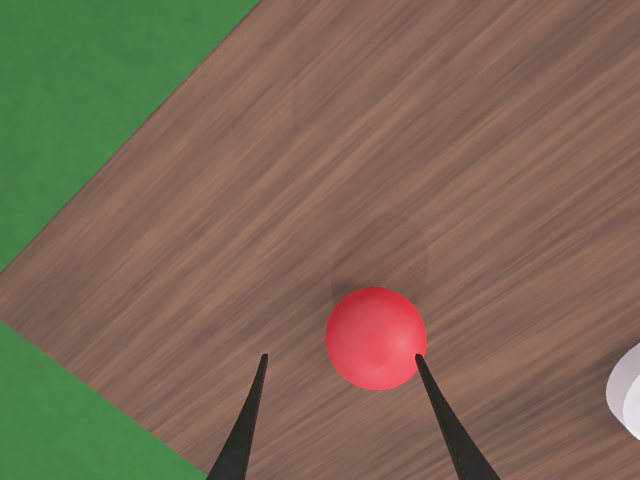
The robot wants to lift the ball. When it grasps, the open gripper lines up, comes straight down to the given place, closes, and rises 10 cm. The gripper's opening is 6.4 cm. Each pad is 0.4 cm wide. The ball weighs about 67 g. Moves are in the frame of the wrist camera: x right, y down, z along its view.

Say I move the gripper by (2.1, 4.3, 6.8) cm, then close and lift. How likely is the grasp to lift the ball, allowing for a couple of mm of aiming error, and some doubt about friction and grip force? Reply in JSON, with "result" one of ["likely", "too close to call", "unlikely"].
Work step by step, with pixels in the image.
Open fingertips: (317, 393) and (422, 393)
Their height above the table: 3.9 cm
Way in: clear.
Between the pads: nothing. They close 0.4 cm to the side of it.
Answer: {"result": "unlikely"}

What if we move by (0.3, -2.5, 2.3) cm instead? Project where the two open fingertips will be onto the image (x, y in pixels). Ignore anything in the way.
(280, 291) and (409, 291)

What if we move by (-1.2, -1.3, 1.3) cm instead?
(246, 320) and (383, 320)
